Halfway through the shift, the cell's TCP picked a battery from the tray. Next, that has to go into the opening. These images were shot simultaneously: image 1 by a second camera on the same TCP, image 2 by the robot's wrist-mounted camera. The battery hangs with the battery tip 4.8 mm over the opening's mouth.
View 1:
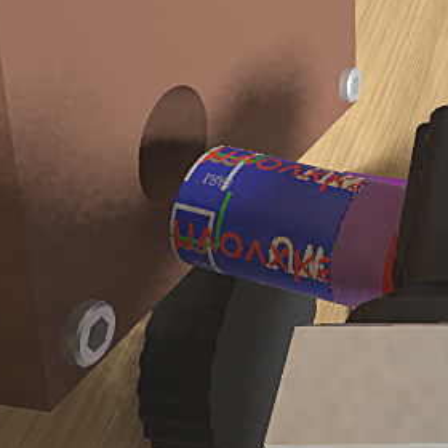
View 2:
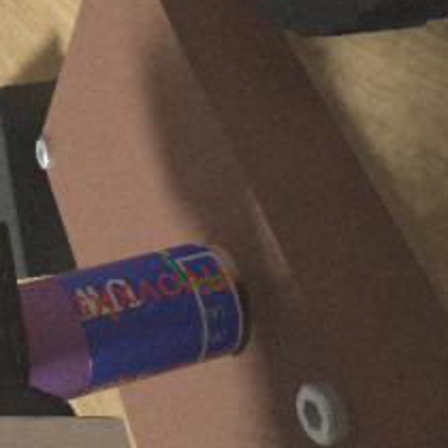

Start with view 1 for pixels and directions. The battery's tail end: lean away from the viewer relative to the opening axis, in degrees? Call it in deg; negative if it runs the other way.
-4
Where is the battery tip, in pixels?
(206, 203)
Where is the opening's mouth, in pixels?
(175, 145)
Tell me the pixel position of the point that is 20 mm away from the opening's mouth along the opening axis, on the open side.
(331, 162)
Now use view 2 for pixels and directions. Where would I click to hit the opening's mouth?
(220, 298)
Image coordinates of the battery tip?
(208, 298)
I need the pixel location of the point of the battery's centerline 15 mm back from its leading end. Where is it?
(102, 325)
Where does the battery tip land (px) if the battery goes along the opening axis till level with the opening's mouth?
(243, 292)
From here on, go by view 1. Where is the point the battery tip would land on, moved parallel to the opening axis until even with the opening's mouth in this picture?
(169, 199)
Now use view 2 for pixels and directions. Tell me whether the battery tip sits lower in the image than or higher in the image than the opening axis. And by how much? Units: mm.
0.3 mm higher
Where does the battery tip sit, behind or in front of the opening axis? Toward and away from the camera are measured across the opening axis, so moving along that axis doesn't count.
in front
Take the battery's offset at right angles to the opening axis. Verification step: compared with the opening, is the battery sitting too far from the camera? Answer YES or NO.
NO
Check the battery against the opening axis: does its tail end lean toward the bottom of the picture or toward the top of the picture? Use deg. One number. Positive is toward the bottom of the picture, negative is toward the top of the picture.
+5
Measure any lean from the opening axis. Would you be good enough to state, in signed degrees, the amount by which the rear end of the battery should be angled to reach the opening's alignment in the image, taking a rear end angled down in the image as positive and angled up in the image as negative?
-5°
